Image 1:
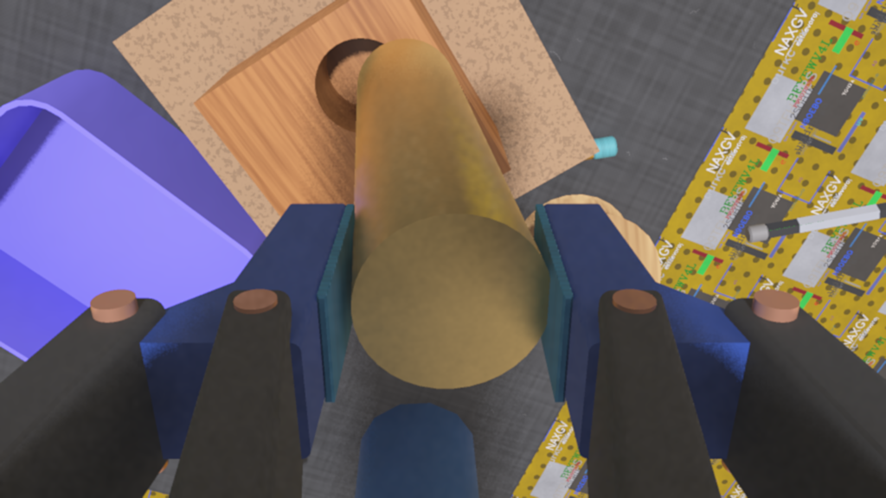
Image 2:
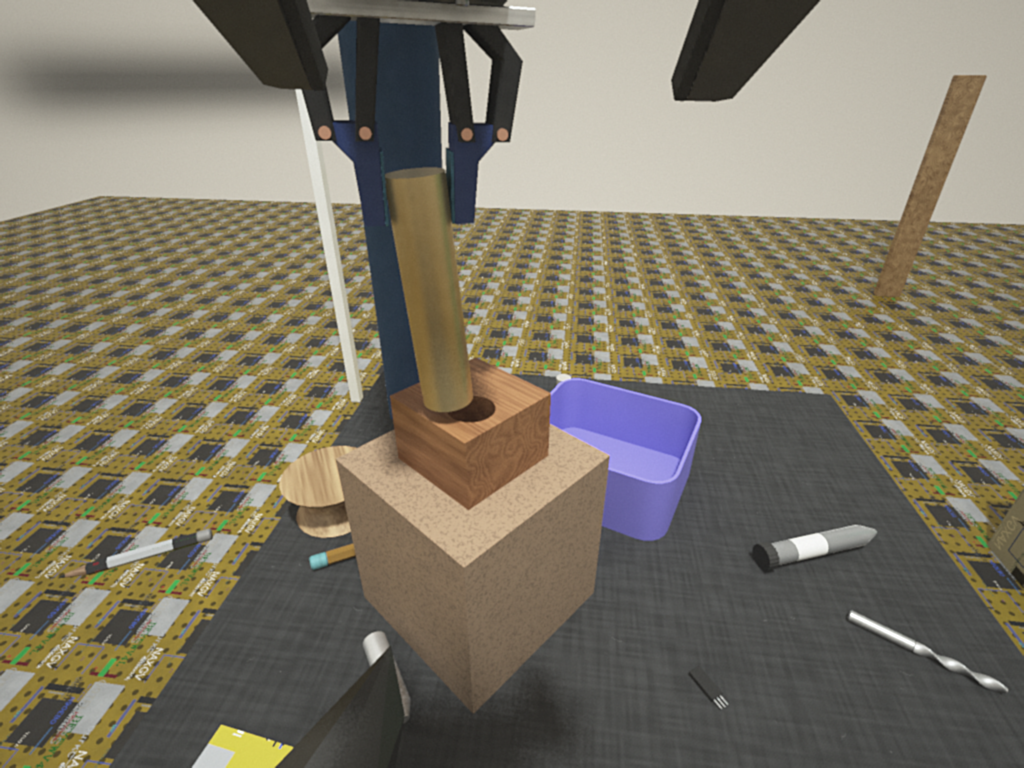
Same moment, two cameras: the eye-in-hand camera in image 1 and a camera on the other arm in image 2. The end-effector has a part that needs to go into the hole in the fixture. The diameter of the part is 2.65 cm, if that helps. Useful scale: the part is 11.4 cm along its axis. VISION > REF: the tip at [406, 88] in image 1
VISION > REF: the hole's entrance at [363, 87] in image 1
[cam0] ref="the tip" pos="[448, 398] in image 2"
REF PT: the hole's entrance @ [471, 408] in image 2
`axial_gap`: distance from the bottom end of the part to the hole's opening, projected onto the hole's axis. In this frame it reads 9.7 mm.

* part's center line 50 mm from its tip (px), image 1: [419, 149]
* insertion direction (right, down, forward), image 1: [-0.03, -0.43, 0.90]
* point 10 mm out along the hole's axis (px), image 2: [470, 393]
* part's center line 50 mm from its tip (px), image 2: [435, 311]
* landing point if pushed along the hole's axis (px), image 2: [449, 413]
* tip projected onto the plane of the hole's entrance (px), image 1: [407, 80]
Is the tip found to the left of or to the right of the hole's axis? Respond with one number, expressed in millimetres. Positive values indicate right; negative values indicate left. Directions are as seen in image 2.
-12.1
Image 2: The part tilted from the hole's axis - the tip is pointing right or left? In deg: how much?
right, 4°
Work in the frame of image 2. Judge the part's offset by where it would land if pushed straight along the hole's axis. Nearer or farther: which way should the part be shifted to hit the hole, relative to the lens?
Farther
